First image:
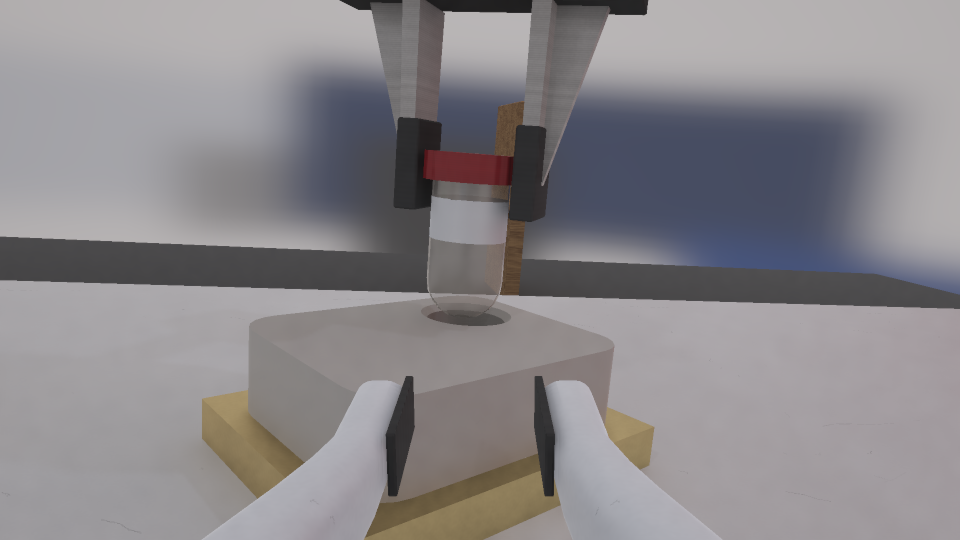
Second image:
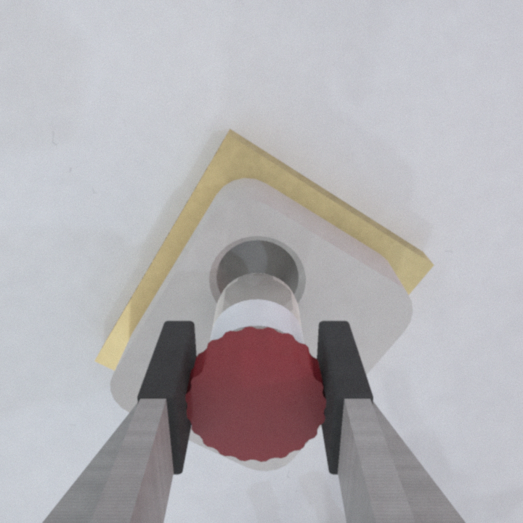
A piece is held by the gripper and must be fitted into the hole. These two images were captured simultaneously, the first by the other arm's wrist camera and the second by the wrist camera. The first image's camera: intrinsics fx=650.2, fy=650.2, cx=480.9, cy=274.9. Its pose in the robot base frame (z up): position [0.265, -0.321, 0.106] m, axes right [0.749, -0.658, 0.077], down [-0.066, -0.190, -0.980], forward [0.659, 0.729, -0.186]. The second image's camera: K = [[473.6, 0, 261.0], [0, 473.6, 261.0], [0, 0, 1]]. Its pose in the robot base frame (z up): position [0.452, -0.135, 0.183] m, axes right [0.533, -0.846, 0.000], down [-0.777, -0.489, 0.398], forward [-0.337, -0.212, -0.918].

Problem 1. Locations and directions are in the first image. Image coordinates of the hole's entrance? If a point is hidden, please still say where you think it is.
(466, 313)

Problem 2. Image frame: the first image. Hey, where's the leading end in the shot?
(461, 316)

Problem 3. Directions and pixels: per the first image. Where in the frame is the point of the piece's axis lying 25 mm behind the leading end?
(467, 237)

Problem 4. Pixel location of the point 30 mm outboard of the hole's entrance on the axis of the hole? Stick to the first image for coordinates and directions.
(473, 221)

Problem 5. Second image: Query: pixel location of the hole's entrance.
(257, 281)

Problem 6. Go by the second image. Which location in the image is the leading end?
(257, 295)

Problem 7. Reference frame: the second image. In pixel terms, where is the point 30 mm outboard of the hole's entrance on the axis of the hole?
(256, 335)

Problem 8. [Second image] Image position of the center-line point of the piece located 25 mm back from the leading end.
(256, 340)

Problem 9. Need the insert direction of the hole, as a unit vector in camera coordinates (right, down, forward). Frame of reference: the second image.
[0.00, -0.40, 0.92]

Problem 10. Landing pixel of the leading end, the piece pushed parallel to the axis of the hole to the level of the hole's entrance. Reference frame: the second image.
(257, 295)

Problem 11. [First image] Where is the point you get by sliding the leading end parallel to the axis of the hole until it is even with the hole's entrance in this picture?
(461, 316)

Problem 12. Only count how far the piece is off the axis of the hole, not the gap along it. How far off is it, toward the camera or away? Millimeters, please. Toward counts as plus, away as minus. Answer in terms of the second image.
-4.7 mm

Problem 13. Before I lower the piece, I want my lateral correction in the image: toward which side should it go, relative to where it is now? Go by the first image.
The right.
